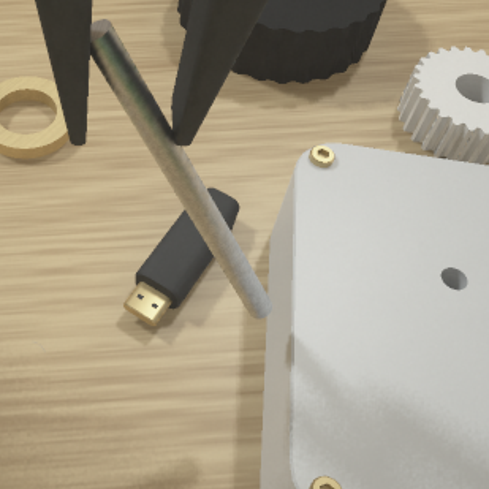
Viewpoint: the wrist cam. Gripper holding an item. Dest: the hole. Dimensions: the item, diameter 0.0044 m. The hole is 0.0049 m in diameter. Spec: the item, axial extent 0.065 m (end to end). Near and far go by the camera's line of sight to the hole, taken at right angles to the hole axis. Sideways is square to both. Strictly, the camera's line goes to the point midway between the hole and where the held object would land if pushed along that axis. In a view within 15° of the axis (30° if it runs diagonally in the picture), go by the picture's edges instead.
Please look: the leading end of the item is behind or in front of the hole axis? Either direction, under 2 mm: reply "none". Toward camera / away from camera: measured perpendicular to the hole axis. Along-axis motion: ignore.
In front
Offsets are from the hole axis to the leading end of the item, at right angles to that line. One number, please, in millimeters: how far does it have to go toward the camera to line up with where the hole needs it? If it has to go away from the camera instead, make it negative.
-30.7 mm
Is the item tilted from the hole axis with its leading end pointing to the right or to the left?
Right
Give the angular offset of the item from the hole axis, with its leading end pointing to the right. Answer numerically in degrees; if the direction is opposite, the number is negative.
27
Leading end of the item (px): (260, 307)
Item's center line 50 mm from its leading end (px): (142, 109)
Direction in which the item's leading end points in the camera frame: [0.46, 0.68, 0.57]
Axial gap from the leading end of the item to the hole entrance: 0.51 cm
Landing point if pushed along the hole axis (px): (255, 321)
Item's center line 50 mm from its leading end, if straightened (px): (334, 117)
